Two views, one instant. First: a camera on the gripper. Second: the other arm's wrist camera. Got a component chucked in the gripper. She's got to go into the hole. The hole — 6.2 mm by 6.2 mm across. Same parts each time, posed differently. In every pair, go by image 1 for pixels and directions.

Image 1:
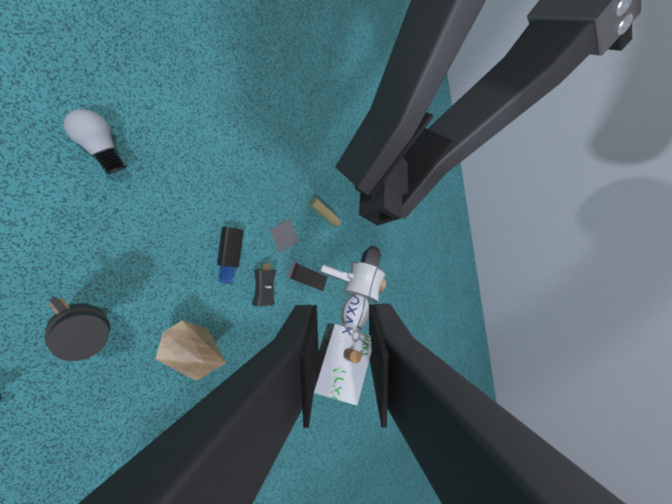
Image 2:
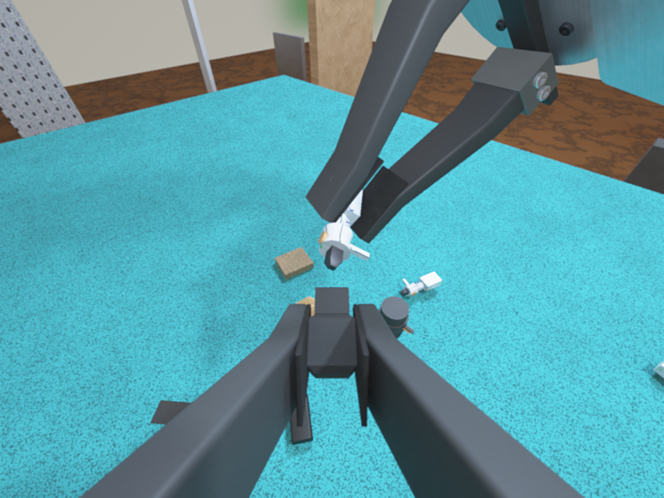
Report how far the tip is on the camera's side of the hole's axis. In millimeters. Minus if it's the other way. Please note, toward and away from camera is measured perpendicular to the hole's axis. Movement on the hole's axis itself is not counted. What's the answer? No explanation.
-1.5
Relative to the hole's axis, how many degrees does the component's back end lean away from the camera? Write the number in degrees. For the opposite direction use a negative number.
0
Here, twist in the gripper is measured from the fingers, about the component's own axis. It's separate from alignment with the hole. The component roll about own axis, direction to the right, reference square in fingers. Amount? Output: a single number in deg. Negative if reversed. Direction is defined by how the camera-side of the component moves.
18

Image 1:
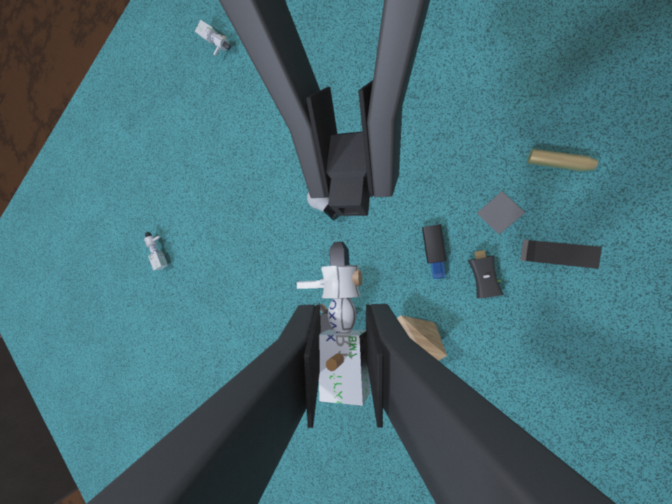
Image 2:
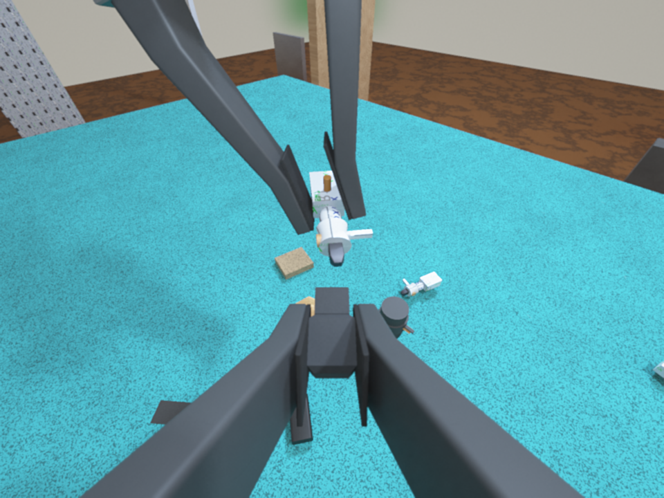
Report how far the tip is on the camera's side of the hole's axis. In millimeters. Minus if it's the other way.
-0.4
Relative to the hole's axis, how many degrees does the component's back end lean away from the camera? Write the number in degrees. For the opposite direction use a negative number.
5

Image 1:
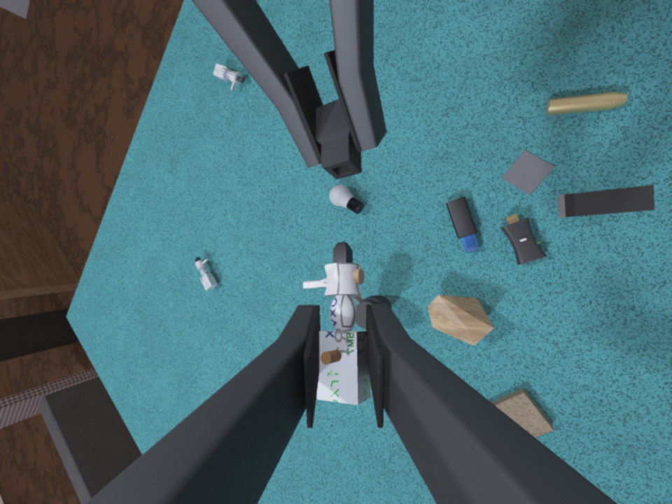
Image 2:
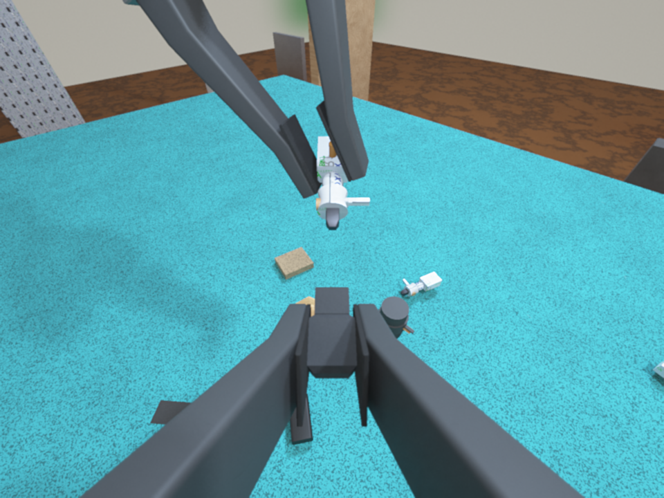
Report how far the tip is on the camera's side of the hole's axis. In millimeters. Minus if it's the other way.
-0.1
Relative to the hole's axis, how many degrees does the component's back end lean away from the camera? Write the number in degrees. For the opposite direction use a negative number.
0
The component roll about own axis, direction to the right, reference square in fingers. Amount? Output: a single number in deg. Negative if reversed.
-27
